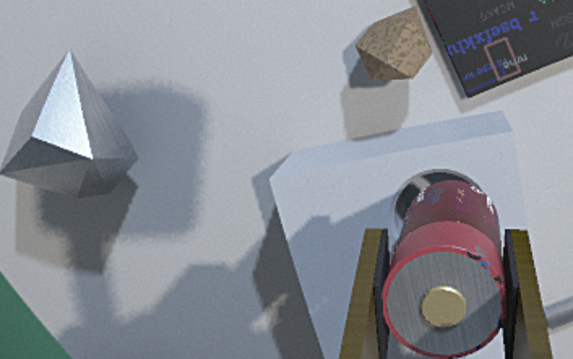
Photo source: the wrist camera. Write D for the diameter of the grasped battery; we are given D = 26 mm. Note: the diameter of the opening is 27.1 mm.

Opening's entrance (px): [439, 217]
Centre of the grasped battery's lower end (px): [452, 225]
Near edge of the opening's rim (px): [438, 173]
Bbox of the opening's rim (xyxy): [394, 173, 485, 259]
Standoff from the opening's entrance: 11 mm
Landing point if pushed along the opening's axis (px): [451, 211]

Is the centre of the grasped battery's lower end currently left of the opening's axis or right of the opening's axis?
Right

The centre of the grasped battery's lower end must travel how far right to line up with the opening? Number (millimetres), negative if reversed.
-4

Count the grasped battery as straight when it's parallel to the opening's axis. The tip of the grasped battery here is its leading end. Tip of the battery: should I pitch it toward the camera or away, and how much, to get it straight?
Toward, 1.8°

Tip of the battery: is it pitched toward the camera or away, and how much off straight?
Away, 1.8°
